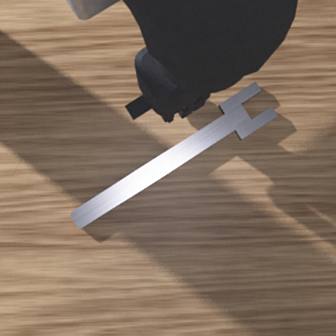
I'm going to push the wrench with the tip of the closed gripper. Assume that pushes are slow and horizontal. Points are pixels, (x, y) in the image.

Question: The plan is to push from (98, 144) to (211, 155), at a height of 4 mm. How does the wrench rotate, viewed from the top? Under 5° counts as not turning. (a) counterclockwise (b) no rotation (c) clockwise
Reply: b
